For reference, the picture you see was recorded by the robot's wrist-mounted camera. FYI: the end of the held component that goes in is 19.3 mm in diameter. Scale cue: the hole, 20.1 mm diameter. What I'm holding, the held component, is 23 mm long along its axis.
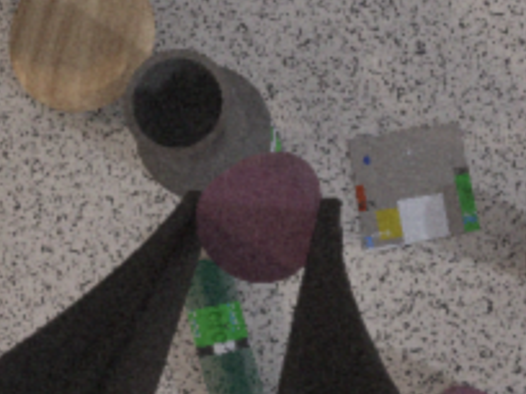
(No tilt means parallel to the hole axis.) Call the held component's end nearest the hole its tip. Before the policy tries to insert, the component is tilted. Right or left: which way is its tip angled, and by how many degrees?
Right, 6 degrees

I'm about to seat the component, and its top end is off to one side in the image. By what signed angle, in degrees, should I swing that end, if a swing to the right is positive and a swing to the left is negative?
6°

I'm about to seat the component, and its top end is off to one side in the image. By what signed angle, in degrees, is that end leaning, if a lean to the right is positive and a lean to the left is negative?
-6°

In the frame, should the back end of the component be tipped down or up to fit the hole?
up

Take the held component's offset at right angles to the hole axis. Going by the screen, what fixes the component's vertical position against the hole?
Bring it higher

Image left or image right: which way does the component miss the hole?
Image right

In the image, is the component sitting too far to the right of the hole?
Yes
